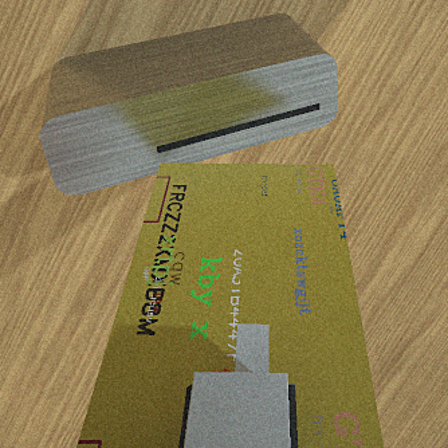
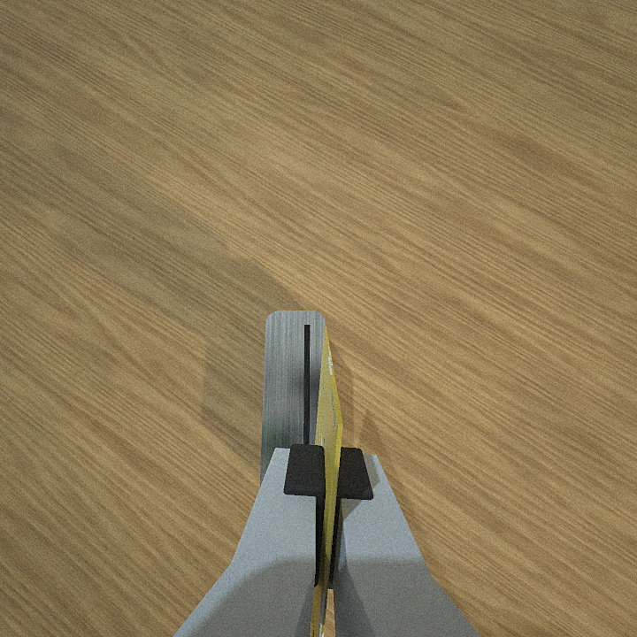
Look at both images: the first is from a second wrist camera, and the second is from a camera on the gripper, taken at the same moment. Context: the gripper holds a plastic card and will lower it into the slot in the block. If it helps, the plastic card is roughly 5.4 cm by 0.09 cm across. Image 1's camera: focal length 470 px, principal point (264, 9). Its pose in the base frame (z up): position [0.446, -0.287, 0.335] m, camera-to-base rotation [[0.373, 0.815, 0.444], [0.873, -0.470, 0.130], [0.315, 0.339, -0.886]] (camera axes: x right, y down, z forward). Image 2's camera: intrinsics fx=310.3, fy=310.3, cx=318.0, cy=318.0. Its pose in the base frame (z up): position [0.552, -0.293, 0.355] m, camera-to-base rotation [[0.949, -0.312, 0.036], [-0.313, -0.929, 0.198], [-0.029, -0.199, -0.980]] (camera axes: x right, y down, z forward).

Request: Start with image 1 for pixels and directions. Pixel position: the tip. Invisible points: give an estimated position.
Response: (247, 164)
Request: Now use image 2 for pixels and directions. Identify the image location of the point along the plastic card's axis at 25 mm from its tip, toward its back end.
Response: (320, 415)
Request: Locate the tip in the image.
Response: (320, 389)
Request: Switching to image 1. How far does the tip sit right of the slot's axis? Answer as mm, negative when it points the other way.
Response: -3.6
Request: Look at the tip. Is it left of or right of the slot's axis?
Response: Left
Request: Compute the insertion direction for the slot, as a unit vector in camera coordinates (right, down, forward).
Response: [-0.32, -0.34, 0.89]
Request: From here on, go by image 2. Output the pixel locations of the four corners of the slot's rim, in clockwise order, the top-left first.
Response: (304, 324), (309, 324), (309, 448), (303, 448)
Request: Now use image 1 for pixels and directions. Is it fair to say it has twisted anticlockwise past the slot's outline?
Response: No
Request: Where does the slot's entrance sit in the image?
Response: (242, 127)
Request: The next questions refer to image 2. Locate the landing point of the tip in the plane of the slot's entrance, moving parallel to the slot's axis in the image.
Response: (320, 388)
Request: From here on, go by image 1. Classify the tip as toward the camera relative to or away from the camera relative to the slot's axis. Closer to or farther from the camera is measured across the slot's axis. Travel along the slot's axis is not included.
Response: Away
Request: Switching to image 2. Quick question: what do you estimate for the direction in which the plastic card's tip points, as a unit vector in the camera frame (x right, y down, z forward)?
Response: [0.00, -0.13, 0.99]
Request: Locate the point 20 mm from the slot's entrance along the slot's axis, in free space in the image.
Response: (303, 384)
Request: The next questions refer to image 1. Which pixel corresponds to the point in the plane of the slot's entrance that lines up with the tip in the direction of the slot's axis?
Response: (238, 144)
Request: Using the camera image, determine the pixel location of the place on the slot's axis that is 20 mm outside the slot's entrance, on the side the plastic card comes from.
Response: (261, 165)
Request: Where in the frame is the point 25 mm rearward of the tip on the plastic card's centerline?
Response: (243, 231)
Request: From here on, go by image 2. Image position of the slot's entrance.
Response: (306, 384)
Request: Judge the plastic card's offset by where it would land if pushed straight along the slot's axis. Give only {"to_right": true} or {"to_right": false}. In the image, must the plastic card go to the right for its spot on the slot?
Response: {"to_right": false}
